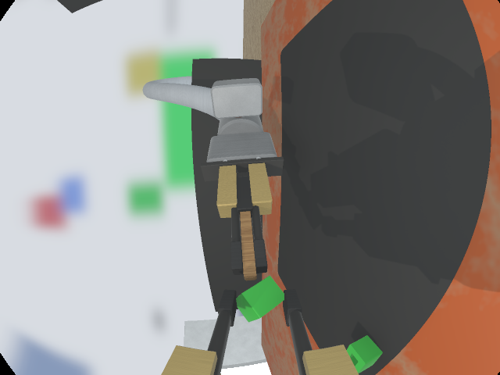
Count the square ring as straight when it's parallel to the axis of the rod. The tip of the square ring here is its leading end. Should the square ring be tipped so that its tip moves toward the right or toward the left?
Its tip should move toward the right.

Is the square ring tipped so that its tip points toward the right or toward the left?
Its tip points toward the left.

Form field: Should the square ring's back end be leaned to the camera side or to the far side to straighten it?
The back end should be leaned 11° to the camera side.

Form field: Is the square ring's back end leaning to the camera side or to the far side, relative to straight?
The back end leans 11° to the far side.
